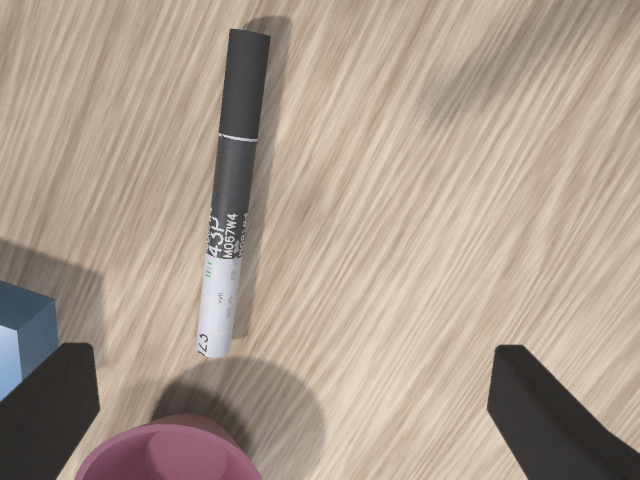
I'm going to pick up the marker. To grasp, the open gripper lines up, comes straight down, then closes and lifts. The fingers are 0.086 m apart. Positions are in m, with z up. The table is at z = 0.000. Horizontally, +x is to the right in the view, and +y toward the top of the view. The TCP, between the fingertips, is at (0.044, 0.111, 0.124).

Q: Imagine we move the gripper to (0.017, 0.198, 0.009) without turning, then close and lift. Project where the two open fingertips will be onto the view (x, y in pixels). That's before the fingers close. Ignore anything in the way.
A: (113, 15) and (336, 23)

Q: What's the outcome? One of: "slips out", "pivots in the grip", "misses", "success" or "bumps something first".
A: success

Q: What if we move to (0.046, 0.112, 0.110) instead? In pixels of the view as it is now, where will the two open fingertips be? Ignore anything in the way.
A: (125, 342) and (475, 344)

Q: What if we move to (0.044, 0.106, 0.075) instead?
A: (160, 306) and (432, 308)

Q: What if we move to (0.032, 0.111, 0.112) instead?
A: (63, 351) and (421, 352)

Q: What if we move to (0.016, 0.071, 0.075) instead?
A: (83, 405) and (342, 404)

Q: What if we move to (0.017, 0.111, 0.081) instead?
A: (62, 299) and (351, 301)
